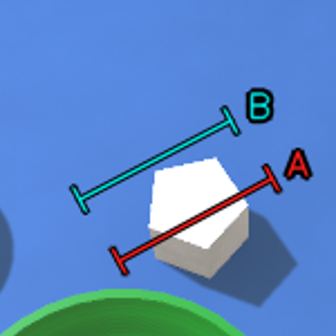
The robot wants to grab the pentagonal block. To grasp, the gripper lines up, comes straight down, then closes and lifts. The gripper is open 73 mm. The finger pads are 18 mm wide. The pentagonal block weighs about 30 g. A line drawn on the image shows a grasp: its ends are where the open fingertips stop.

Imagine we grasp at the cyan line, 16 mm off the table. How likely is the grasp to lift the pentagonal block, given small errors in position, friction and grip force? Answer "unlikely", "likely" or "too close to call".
unlikely
